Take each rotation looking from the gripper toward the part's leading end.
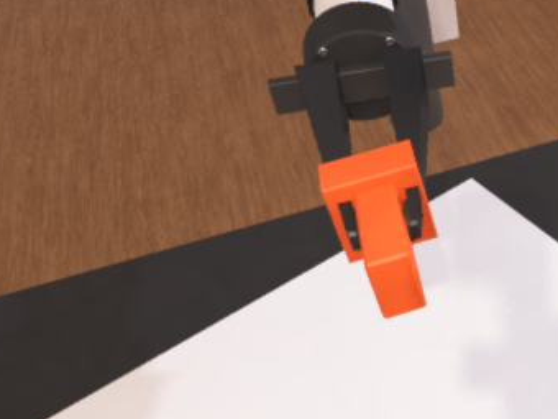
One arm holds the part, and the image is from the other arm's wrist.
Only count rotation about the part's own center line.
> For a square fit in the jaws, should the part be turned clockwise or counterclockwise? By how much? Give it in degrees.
Counterclockwise, 6°

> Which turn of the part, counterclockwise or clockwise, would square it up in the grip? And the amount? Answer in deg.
Counterclockwise, 6°
